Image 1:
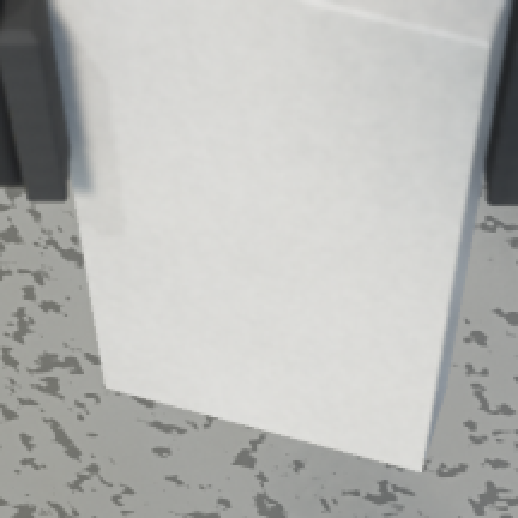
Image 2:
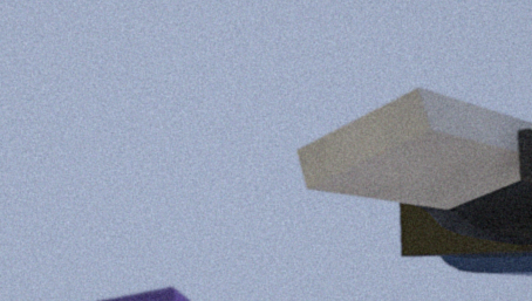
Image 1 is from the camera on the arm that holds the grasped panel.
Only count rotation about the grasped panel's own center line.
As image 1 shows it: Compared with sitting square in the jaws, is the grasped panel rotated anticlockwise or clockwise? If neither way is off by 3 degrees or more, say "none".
Clockwise
